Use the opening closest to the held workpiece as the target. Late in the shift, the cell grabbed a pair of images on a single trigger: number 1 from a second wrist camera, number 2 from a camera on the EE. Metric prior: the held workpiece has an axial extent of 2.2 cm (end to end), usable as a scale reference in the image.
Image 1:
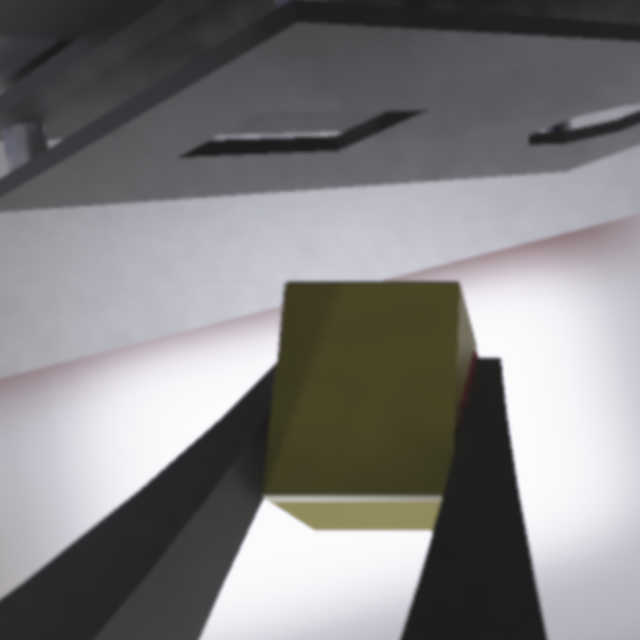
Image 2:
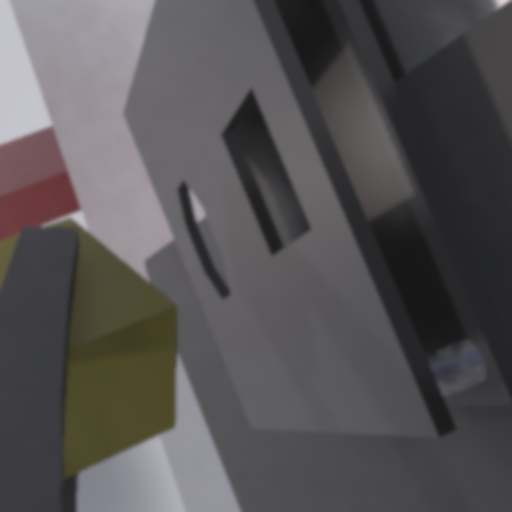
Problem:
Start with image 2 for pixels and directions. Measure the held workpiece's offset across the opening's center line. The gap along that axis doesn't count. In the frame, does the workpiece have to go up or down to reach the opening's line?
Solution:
It has to go up in the frame.

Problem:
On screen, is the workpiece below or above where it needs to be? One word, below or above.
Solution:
below

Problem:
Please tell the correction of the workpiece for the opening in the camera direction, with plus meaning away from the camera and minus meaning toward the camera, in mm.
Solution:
+2.6 mm

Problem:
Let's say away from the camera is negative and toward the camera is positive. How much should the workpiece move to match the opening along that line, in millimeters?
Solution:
-2.6 mm

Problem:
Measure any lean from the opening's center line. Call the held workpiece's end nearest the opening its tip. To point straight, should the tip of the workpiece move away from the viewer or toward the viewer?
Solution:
toward

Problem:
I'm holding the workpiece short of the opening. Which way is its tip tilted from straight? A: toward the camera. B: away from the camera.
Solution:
B

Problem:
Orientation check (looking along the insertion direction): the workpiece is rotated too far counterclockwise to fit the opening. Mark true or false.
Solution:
False

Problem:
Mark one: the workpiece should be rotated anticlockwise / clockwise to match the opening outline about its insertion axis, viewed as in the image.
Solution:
anticlockwise
